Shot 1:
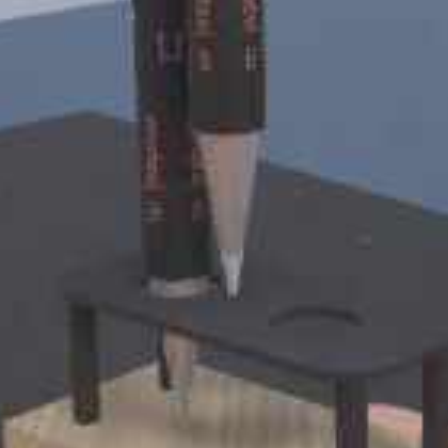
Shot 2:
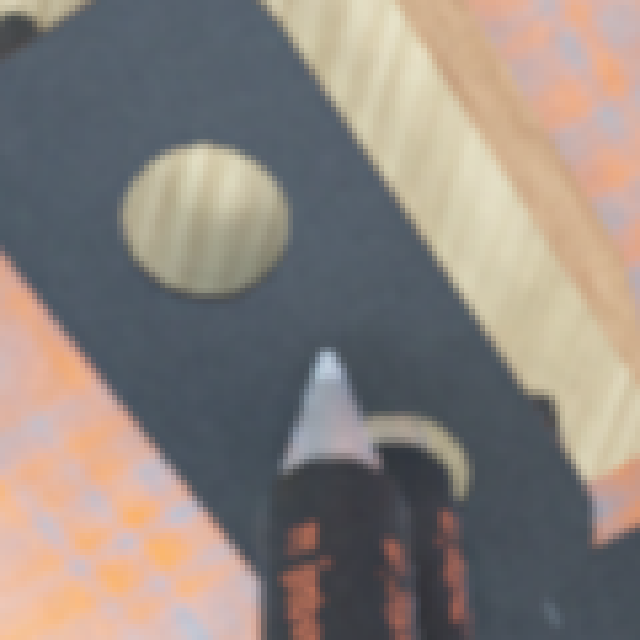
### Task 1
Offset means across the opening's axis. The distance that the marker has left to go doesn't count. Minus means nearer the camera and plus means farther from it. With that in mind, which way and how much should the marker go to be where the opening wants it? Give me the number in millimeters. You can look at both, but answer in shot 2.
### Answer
-11.5 mm
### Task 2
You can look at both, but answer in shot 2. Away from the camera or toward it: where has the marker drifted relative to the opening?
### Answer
Away from it
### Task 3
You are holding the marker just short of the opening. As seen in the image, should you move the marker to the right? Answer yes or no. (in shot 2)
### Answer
No
